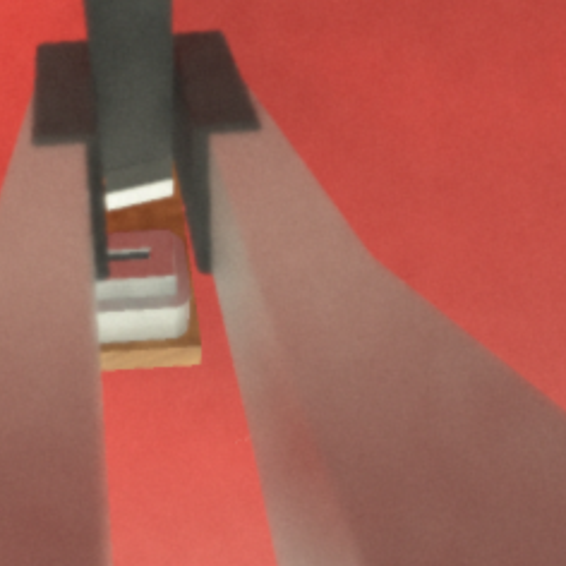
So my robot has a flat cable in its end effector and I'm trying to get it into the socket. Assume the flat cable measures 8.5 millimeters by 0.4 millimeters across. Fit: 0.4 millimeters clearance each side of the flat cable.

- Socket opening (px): (117, 255)
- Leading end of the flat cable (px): (139, 200)
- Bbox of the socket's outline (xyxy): [86, 250, 150, 261]
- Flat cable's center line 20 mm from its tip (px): (135, 118)
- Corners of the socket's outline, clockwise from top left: (86, 254), (149, 250), (150, 257), (86, 261)
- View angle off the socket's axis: 29°
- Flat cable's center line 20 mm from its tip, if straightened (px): (138, 104)
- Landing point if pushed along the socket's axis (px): (141, 276)

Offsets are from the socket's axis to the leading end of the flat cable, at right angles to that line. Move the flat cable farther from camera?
Yes

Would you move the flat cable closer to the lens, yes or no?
No

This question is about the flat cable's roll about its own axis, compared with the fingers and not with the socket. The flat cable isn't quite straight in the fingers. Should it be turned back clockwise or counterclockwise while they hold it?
It should be turned back clockwise, 9 degrees.

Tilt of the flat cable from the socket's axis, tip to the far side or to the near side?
Far side

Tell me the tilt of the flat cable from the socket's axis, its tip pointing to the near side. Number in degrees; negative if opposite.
-5

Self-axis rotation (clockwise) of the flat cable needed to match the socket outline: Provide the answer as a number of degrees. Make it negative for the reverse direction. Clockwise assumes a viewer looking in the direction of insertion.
9

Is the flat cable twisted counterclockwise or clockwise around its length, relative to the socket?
Counterclockwise
